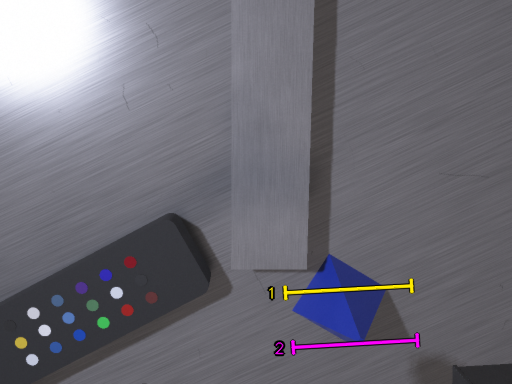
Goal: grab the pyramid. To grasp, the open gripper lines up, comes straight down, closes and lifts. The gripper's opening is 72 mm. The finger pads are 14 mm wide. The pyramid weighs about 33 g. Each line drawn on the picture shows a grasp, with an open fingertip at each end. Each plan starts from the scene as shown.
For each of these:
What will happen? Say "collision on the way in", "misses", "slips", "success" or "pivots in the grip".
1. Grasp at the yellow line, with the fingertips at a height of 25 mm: slips
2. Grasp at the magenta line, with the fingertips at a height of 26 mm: slips
